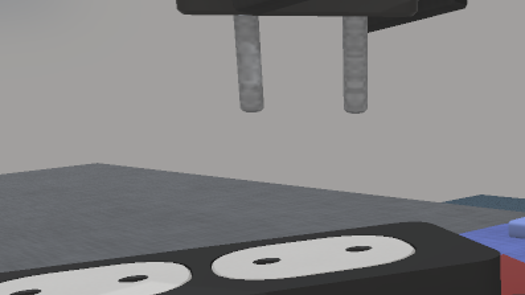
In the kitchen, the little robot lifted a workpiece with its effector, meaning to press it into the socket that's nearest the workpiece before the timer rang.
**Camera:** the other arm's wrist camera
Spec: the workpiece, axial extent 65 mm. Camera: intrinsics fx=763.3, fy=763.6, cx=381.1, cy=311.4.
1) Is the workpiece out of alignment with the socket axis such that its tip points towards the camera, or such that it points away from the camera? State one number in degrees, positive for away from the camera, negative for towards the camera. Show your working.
If it were straight, the workpiece would be seen about 88° from end-on
It's seen about 78° from end-on
Its back end leans 88 - 78 = 10° towards the camera, so its tip points away from the camera
Final answer: 10
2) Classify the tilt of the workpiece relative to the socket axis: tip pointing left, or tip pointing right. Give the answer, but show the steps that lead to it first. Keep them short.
Tip at (303, 111)
10 mm back along its center line: (301, 54)
If it were straight, that would be at (298, 53)
The difference has a component of 3.2 px right
At about 5.61 px/mm, that's 3.2 / 5.61 = 0.6 mm
Its back end leans asin(0.6 / 10) = 3° that way, so its tip points left
Final answer: Left
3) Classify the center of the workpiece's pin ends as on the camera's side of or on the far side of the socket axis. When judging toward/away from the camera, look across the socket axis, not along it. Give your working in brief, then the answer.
Tip at (303, 111), socket at (313, 254)
Gap along the axis ≈ 28.2 mm
Pushed straight in, it lands at (318, 260)
Its miss has a component of 6.3 px towards the camera
Scale that way ≈ 1.08 px/mm
Offset = 6.3 / 1.08 = 5.8 mm
Final answer: Camera's side
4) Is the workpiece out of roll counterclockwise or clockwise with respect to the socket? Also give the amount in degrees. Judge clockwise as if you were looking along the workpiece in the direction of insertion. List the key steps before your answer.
Across its tip, its midline runs from (240, 110) to (367, 111)
Matched to the socket, that would run from (240, 114) to (364, 107)
So it's rolled about 19° clockwise
Final answer: Clockwise, 19 deg
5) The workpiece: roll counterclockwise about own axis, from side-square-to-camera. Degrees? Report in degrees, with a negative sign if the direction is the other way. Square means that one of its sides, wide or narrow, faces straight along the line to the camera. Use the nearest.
-6
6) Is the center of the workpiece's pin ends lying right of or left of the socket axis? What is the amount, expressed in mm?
Right, 0.8 mm
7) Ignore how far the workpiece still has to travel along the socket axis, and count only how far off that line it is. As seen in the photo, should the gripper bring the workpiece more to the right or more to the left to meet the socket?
It should bring it more to the left.
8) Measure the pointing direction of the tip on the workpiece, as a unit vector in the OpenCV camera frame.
[-0.01, 0.89, 0.45]
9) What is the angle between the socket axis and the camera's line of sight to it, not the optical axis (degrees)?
78 deg
